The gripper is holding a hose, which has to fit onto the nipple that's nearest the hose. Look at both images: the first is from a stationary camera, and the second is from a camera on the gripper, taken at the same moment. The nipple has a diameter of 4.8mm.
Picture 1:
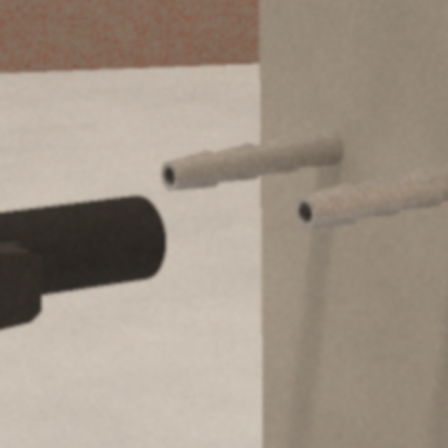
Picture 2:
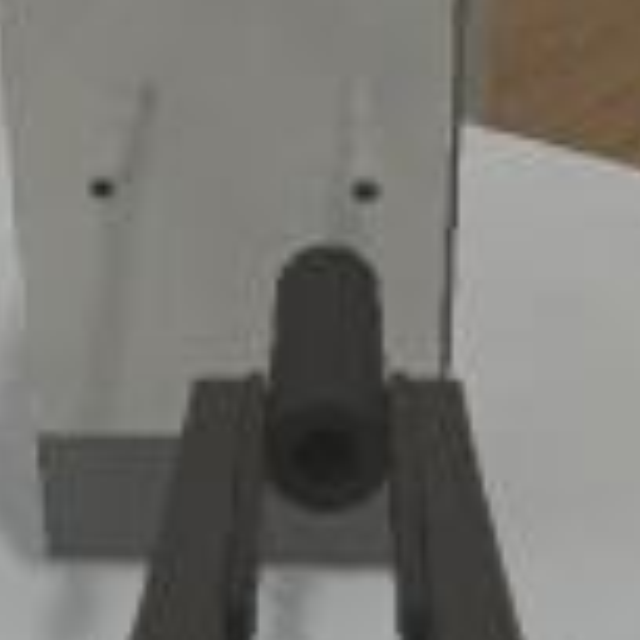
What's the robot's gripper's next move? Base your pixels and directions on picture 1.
Tilt the hose's back end 3 degrees down in the image, pivoting on its leading end. Move the hose 0.8 mm down in the image and 3.2 mm towards the camera. Then guide it straight on.

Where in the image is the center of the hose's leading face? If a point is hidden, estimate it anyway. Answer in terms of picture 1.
(142, 237)

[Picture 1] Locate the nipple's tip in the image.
(305, 212)

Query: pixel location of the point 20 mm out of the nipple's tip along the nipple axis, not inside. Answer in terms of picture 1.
(161, 241)

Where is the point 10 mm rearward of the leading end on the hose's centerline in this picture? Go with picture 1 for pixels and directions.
(67, 247)

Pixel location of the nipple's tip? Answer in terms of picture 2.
(364, 192)

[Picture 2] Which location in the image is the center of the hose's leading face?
(327, 291)

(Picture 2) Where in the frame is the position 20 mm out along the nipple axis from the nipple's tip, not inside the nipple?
(364, 289)

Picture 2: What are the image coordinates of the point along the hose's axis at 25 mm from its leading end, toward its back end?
(327, 436)

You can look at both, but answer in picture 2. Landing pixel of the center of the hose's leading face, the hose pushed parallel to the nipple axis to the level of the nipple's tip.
(331, 193)

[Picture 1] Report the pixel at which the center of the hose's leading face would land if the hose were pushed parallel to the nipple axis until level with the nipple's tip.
(287, 208)

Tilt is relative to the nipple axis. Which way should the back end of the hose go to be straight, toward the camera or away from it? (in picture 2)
Away from the camera, by 3°.

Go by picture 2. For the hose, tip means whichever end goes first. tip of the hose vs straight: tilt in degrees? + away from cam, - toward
+3°
